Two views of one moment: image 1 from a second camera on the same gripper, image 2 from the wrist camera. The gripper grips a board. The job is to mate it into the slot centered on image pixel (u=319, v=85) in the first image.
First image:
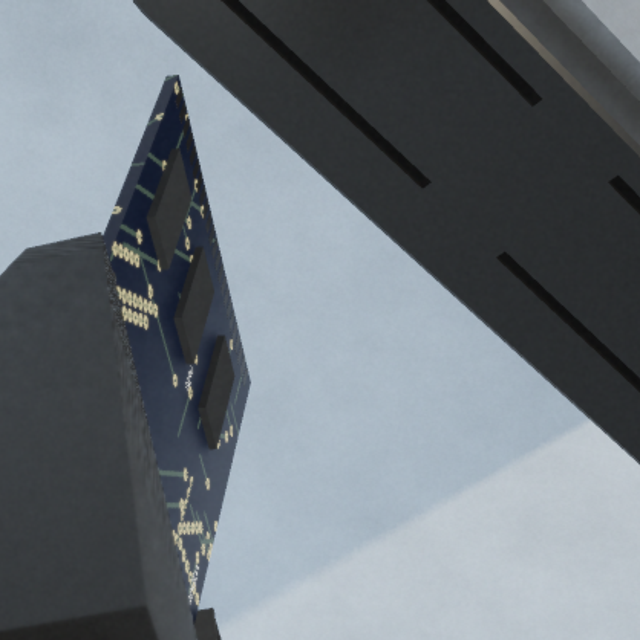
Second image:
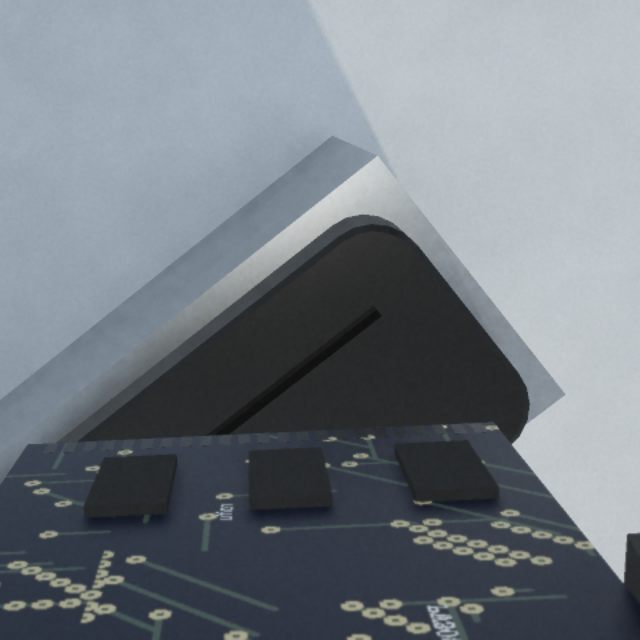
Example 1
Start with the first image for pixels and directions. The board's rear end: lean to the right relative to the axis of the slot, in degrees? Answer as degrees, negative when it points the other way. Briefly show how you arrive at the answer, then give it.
Leading end at (212,241)
30 mm back along its center line: (169,387)
If it were straight, that would be at (172,388)
The difference has a component of 3.5 px to the left
At about 8.51 px/mm, that's 3.5 / 8.51 = 0.4 mm
Its rear end leans asin(0.4 / 30) = 1° that way, so its leading end points to the right
So: -1

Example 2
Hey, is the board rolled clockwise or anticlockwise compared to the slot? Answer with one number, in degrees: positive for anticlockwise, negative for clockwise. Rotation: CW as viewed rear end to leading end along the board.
-36

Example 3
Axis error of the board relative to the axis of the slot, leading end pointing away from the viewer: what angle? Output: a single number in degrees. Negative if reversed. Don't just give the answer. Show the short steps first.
If it were straight, the board would be seen about 36° from end-on
It's seen about 36° from end-on
Its rear end leans 36 - 36 = 0°
So: 0
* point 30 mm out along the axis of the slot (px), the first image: (297,192)
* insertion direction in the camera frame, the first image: [0.21, -0.69, 0.69]
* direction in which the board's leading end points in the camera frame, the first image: [0.22, -0.68, 0.70]
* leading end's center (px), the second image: (259,440)
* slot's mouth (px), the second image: (241,416)
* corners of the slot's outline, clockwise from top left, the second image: (106,512), (372,306), (380,316), (114,522)
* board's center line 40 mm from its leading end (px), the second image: (265,591)
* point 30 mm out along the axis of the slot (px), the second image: (238,482)
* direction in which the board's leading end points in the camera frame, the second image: [0.02, -0.10, 0.99]
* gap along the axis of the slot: 44.7 mm
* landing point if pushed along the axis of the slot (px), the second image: (259,351)
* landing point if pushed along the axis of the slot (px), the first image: (257,75)
